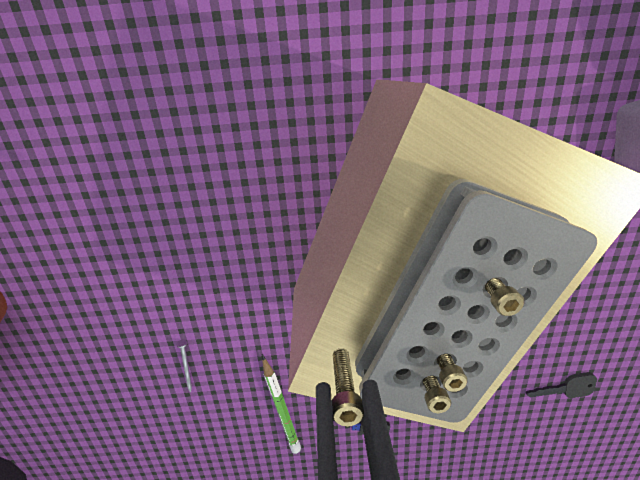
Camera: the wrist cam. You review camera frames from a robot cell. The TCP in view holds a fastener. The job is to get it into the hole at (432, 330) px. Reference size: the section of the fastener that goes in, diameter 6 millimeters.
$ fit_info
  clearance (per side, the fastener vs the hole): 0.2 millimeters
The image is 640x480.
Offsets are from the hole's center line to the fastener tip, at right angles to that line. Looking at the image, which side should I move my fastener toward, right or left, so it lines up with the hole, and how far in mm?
Right, 34.3 mm

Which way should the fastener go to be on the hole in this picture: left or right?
right

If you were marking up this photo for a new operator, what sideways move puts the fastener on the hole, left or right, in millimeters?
Right, 34.3 mm
